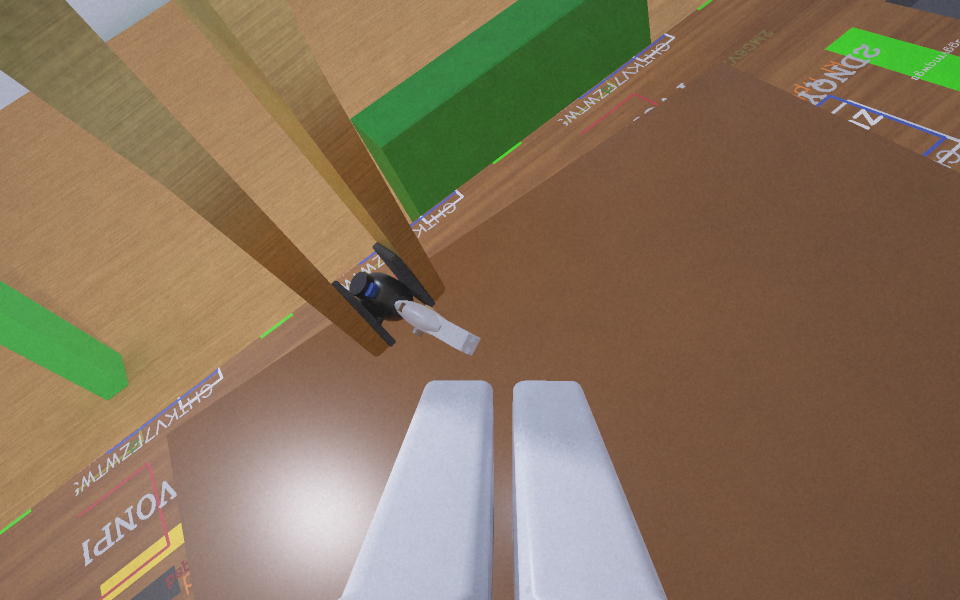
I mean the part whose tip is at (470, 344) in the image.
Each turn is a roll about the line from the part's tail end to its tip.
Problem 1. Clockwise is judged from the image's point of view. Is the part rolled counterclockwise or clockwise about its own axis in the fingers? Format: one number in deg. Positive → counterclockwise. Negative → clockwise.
18.1
